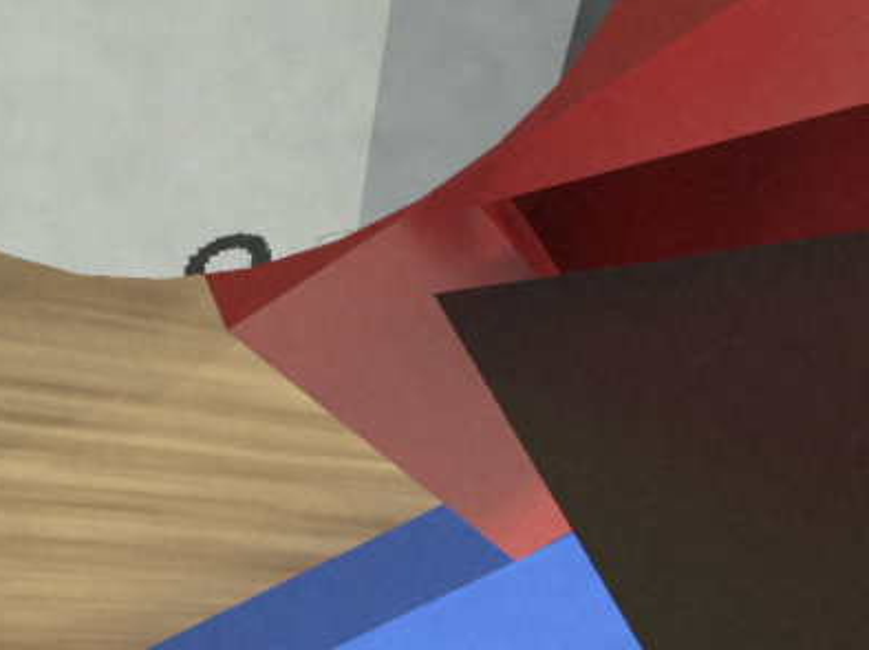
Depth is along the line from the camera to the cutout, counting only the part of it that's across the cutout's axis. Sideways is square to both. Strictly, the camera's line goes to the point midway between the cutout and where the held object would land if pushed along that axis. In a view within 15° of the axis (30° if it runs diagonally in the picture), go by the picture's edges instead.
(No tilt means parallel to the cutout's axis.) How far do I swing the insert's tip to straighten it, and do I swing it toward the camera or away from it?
19°, toward the camera
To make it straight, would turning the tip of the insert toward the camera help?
Yes
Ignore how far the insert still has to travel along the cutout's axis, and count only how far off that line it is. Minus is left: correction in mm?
5.6 mm
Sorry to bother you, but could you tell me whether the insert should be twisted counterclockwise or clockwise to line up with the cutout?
Counterclockwise
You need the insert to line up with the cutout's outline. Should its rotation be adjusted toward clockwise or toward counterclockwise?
It should be adjusted toward counterclockwise.
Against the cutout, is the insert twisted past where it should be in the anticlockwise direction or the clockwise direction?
clockwise
